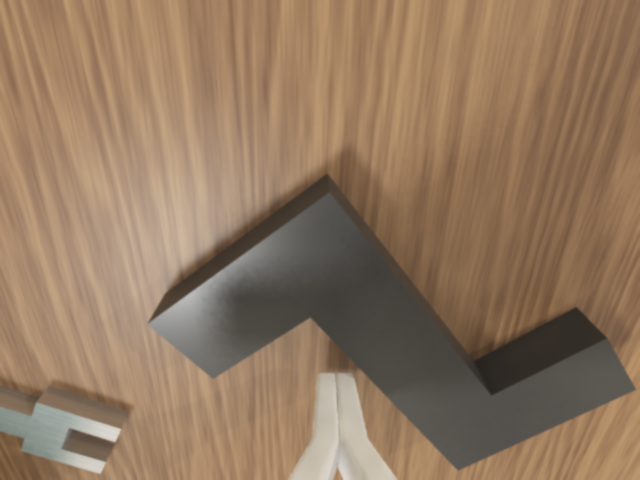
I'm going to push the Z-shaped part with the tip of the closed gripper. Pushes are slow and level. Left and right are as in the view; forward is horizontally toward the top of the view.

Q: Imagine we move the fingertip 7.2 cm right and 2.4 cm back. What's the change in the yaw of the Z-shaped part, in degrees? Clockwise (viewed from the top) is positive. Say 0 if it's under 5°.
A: -19

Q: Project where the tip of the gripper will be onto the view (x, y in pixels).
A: (530, 435)
